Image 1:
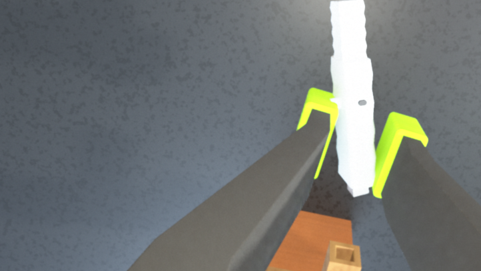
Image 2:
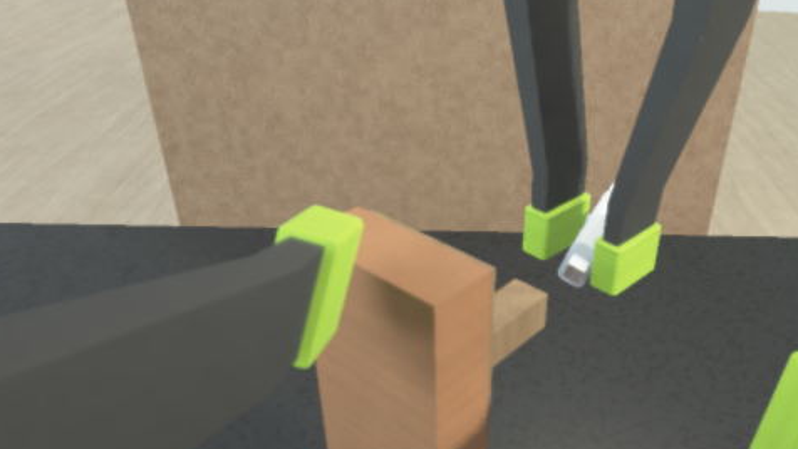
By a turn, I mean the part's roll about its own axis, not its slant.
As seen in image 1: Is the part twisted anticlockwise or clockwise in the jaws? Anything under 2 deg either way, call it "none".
Anticlockwise
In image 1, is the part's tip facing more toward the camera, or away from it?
Away
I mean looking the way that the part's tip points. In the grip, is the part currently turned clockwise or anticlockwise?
Anticlockwise
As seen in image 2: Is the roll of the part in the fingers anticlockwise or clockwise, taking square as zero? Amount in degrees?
Clockwise, 20 deg
